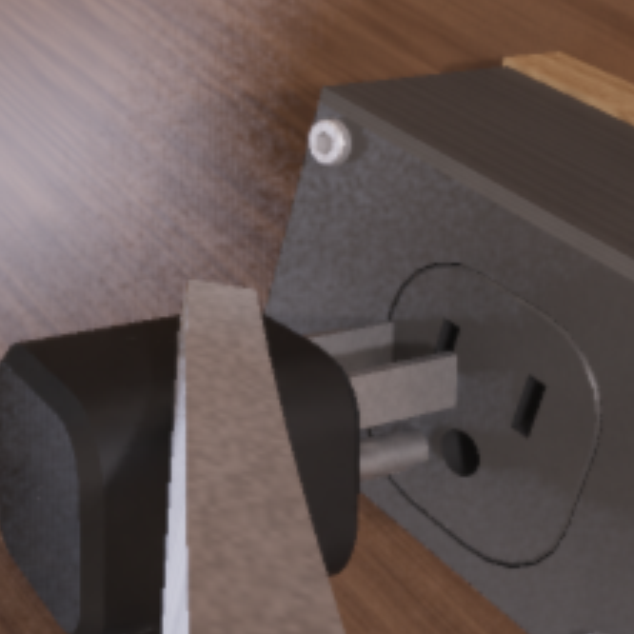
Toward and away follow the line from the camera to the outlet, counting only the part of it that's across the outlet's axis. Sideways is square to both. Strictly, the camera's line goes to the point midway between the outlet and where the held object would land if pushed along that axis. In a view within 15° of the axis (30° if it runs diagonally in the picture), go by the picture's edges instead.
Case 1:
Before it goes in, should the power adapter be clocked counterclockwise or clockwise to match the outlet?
clockwise
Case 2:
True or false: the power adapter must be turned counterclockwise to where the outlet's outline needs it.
False
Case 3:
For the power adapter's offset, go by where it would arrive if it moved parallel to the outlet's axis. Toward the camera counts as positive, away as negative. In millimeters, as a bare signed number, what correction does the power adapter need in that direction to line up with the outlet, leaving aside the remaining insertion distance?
6
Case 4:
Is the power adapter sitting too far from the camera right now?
Yes
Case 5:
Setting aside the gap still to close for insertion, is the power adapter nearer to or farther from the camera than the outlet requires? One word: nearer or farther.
farther
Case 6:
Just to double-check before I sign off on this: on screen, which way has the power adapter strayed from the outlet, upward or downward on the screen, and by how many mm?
Upward, 4 mm
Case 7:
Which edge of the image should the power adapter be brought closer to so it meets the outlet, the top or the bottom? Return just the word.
bottom
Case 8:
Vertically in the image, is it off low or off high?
High
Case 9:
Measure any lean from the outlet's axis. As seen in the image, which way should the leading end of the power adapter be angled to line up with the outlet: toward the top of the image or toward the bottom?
top
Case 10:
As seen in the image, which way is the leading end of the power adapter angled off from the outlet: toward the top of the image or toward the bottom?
bottom
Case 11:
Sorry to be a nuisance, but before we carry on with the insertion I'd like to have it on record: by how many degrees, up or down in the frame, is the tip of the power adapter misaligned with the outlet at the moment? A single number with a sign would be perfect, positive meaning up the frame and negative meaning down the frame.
-7°
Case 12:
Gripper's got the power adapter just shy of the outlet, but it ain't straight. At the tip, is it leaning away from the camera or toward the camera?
Toward
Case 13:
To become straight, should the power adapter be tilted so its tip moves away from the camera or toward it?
It should be tilted so its tip moves away from the camera.
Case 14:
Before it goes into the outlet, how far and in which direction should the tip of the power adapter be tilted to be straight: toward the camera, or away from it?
13° away from the camera
